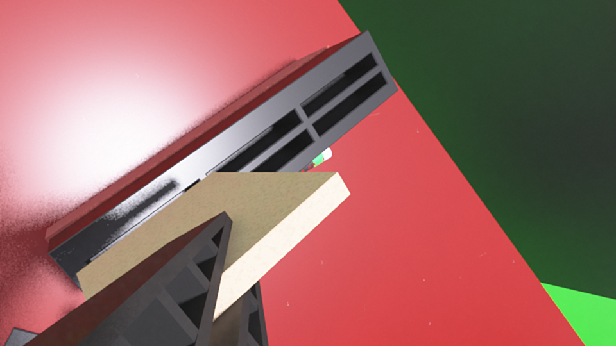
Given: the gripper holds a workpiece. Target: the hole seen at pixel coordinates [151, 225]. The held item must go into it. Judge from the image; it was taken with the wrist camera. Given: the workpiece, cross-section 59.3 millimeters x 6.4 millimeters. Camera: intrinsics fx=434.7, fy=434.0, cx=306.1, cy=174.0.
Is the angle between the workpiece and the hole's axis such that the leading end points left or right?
left
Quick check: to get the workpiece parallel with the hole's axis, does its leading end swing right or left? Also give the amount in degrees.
right, 2°
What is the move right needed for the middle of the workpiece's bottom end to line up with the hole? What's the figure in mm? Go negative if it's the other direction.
6.5
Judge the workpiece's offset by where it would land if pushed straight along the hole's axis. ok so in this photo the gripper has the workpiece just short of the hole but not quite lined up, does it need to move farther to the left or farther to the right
farther to the right
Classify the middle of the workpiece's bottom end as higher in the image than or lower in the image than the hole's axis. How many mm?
higher, 4.9 mm
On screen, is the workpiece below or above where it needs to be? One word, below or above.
above
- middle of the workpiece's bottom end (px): [154, 225]
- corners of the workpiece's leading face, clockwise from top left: [76, 273], [211, 172], [220, 185], [88, 287]
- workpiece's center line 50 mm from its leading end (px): [195, 244]
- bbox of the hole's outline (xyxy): [86, 179, 208, 276]
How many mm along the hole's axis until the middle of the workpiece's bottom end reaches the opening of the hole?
Unclear from nearly end-on: roughly 33 to 55 mm. A side view would help.
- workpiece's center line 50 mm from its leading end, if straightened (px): [189, 244]
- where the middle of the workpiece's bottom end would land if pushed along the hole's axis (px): [136, 215]
